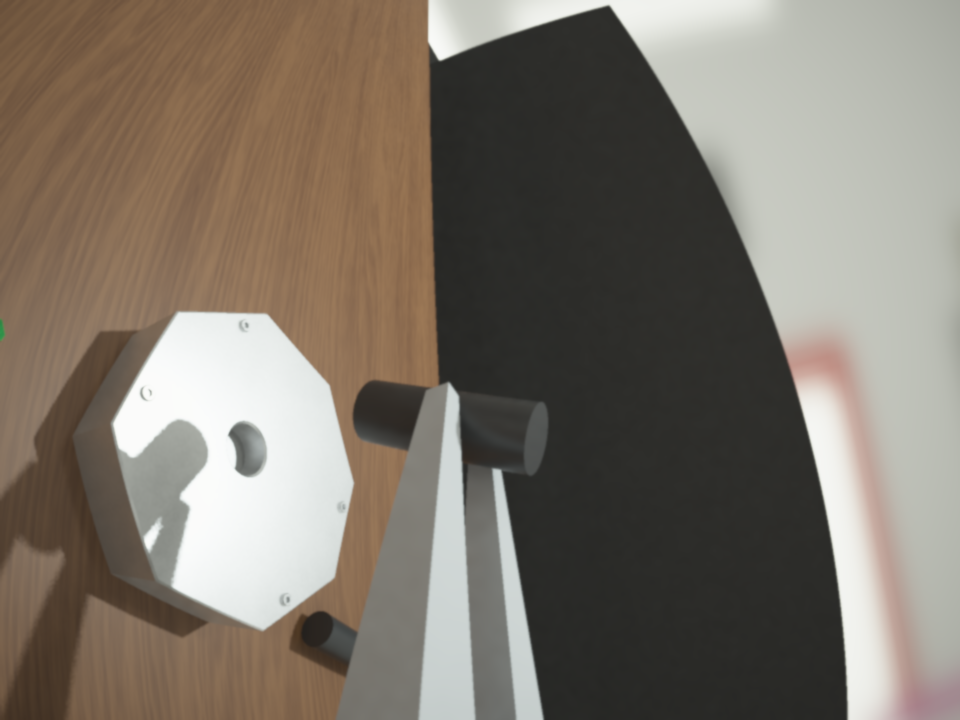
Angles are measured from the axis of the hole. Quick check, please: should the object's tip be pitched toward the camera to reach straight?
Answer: Yes
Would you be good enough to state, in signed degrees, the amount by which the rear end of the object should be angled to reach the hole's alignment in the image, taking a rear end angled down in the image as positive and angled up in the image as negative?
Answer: -18.3°
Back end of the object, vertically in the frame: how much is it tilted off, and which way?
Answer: 18.3°, down
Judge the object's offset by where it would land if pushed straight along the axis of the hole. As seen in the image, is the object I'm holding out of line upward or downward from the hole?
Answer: upward
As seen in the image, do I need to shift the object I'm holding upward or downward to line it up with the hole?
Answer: downward
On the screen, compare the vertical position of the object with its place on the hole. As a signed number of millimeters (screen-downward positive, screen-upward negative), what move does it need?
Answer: +3 mm
